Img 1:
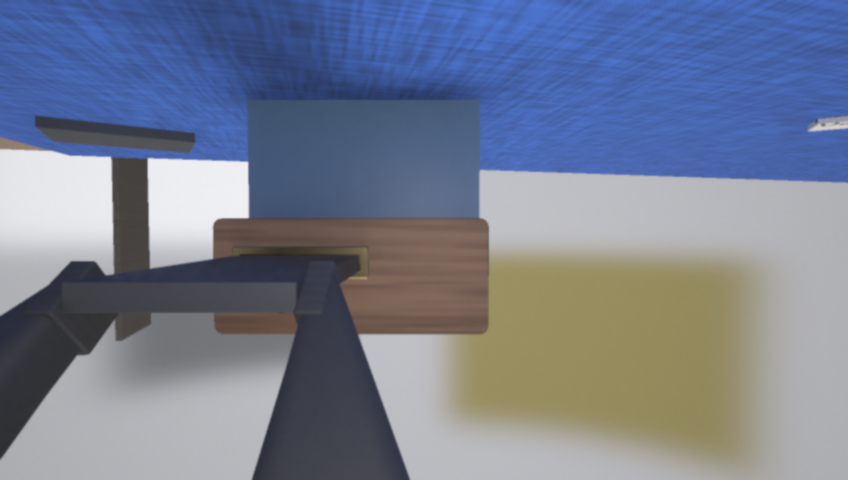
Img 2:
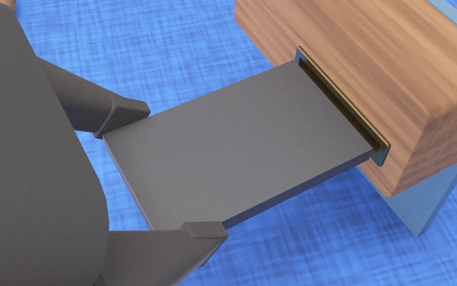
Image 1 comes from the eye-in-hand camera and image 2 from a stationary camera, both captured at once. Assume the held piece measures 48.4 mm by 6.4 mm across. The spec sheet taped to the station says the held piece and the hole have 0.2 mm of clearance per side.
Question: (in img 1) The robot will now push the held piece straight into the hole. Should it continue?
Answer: Yes. It's lined up and straight, so slide it straight in.
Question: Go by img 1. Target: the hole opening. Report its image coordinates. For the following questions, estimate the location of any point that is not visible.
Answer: [300, 262]
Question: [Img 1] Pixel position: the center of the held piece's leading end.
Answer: [297, 263]
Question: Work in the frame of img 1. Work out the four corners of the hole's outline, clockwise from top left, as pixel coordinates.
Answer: [239, 254], [360, 254], [360, 270], [239, 270]
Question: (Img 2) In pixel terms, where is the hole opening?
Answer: [335, 104]
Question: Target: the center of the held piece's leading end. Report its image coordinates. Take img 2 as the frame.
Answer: [329, 107]
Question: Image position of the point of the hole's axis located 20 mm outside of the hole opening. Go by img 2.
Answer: [290, 124]
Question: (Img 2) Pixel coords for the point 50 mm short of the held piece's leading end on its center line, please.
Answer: [208, 160]
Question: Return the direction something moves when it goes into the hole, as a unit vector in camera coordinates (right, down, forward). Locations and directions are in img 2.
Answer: [0.87, -0.38, 0.33]
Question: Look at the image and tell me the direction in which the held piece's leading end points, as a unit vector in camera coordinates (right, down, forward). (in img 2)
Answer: [0.87, -0.38, 0.33]
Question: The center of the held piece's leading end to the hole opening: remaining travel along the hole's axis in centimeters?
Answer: 0.3 cm
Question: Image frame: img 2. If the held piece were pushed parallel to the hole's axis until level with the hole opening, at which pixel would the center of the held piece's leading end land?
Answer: [335, 104]
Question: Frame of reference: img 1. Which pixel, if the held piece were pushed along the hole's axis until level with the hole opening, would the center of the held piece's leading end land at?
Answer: [299, 262]
